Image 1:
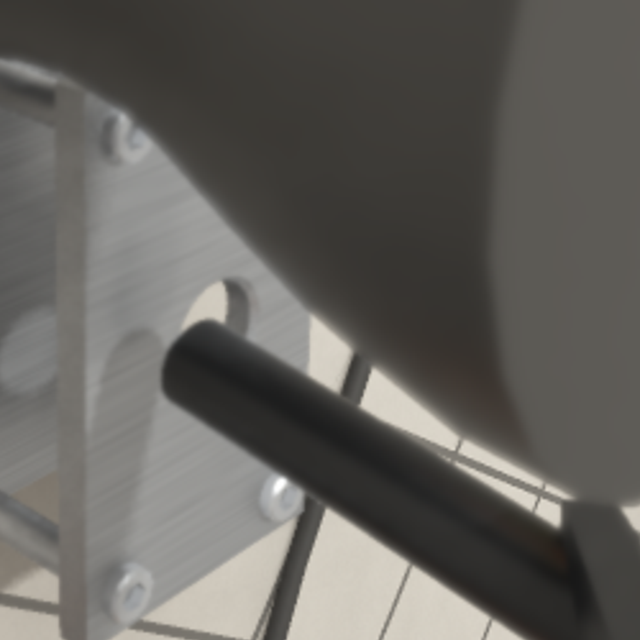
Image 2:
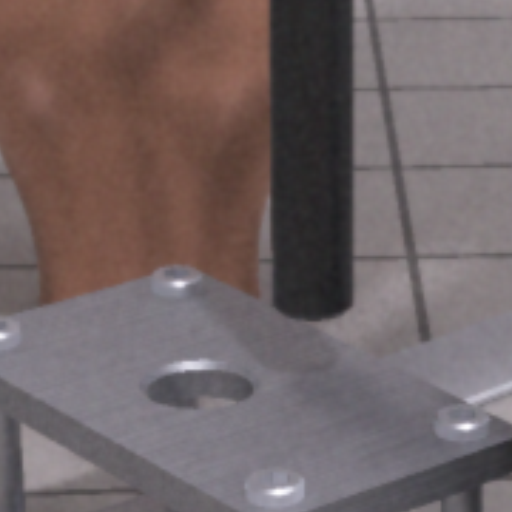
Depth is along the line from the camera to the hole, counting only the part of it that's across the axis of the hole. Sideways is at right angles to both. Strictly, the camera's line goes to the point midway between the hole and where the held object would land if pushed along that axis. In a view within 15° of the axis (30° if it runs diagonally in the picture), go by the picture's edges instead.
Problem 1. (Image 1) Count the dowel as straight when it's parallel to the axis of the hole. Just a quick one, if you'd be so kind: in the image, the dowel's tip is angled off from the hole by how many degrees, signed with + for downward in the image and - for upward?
-6°
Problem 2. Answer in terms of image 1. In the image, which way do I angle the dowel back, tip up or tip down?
Tip down
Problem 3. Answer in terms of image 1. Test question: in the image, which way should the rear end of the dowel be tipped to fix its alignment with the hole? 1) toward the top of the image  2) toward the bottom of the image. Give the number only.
1
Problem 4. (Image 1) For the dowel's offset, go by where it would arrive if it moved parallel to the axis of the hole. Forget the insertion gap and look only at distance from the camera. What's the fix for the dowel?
Move it away from the camera.
